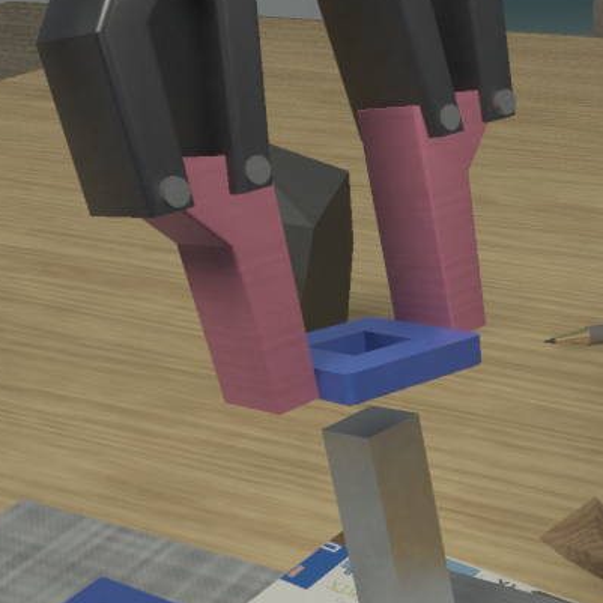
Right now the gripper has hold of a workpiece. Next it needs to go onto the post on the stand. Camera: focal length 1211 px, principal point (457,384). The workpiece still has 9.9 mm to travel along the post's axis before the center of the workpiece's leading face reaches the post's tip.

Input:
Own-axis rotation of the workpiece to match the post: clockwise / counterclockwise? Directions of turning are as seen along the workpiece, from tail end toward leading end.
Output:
counterclockwise
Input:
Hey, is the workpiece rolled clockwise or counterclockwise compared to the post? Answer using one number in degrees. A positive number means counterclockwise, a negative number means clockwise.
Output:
-3
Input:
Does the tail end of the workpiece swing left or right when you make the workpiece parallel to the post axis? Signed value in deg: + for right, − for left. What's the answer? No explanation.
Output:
-5
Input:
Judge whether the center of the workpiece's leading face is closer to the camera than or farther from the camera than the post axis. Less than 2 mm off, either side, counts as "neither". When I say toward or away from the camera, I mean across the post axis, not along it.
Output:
neither
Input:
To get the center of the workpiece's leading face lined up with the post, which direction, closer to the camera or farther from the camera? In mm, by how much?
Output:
0.6 mm farther
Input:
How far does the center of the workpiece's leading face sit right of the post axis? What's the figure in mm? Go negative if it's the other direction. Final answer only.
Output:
0.4
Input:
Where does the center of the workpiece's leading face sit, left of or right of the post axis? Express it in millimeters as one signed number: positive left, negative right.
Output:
-0.4
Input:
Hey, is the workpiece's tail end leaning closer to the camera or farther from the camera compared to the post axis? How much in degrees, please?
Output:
2 deg farther
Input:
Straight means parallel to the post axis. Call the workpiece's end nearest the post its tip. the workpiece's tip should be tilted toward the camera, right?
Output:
no
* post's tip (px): (369,421)
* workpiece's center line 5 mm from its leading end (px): (359,346)
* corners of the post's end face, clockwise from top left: (321,429), (371,405), (418,412), (368,438)
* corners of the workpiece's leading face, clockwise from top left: (240,380), (372,343), (485,363), (350,407)
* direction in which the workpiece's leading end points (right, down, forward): [0.08, 0.96, 0.26]
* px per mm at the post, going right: 5.3
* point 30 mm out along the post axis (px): (338,267)
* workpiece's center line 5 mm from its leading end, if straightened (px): (357,346)
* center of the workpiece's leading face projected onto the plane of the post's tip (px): (372,421)
